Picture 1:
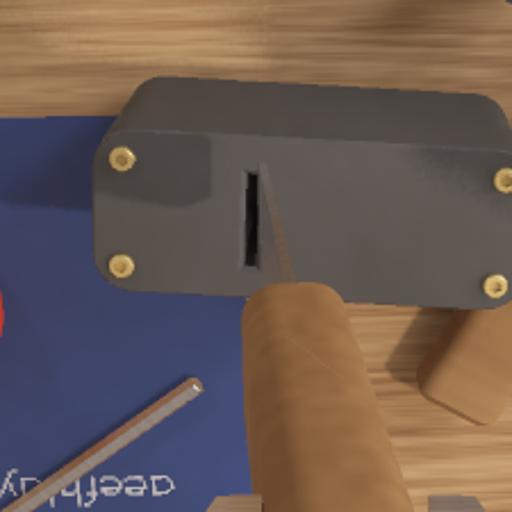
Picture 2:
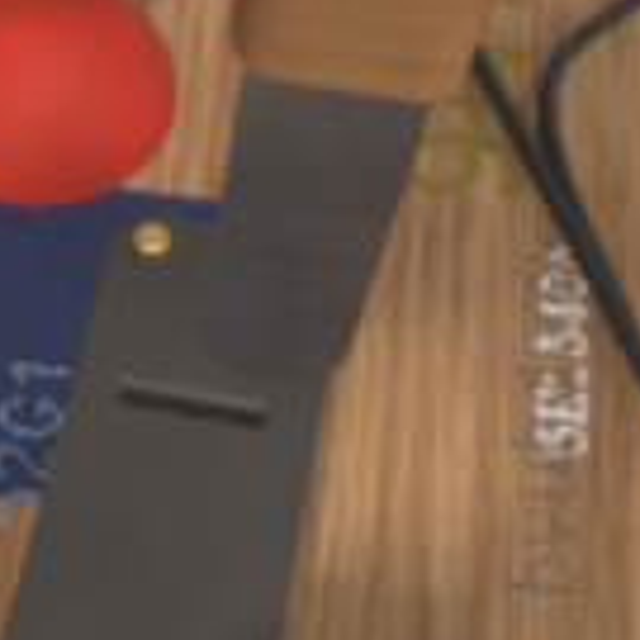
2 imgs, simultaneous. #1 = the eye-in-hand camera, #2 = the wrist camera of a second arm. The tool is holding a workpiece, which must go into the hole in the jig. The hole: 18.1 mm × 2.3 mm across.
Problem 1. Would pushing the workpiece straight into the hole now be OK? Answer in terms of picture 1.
Not yet. Tilt the workpiece's tail end 7 degrees left and 4 degrees away from the camera, pivoting on its tip. Roll it 3 degrees clockwise, as seen from its tail end. Shift the workpiece 0.8 mm left and 9.2 mm away from the camera. Then slide it straight in.
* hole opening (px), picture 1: (251, 222)
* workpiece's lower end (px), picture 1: (260, 198)
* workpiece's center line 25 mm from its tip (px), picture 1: (270, 246)
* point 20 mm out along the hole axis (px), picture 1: (242, 264)
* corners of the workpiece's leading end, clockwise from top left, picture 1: (258, 169), (261, 169), (263, 227), (259, 227)
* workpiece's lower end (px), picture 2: (266, 376)
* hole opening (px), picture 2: (190, 402)
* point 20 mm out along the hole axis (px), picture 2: (198, 308)
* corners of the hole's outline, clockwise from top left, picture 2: (121, 381), (263, 407), (260, 423), (117, 396)
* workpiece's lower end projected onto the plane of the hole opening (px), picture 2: (258, 429)
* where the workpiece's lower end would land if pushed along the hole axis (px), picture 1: (265, 176)
